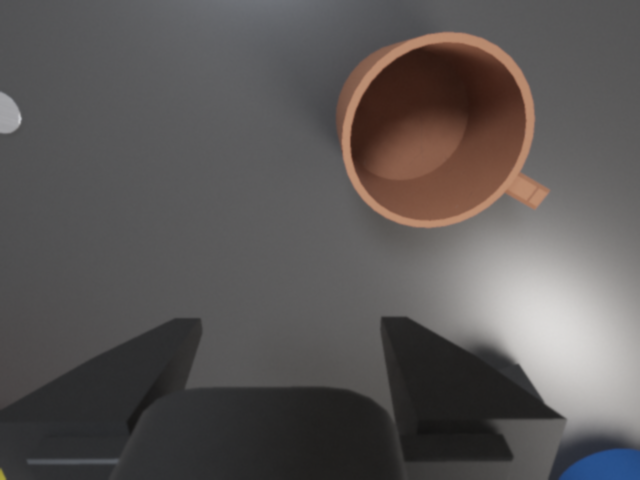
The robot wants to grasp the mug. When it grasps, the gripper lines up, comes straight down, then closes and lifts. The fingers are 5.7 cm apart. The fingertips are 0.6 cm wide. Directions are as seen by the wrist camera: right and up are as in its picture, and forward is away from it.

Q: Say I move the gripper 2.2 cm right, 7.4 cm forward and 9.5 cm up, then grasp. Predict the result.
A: It's held firmly, and lifts cleanly.
